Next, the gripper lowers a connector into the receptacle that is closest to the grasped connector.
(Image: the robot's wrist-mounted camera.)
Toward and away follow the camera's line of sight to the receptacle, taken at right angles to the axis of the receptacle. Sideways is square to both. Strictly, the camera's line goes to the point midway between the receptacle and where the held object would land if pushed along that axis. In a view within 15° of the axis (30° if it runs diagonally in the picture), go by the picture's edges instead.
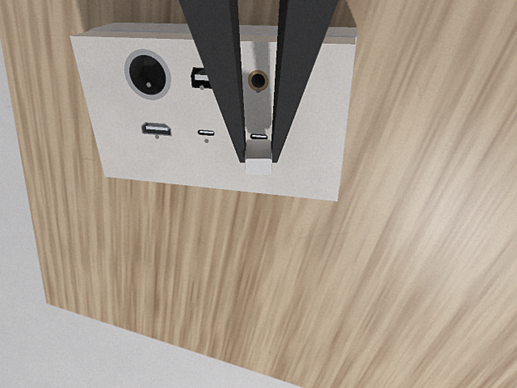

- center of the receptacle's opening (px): (258, 136)
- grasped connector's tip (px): (258, 141)
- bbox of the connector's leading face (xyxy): [249, 138, 267, 144]
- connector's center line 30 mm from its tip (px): (258, 165)
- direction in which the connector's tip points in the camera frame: [0.00, -0.44, 0.90]
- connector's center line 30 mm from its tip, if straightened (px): (241, 172)
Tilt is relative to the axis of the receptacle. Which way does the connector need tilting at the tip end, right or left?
Right
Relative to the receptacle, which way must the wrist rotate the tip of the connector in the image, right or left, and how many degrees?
Right, 9 degrees
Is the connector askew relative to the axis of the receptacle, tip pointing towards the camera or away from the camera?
away
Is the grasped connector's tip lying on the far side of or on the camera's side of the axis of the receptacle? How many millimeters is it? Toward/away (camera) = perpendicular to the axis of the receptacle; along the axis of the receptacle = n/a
far side, 0.3 mm
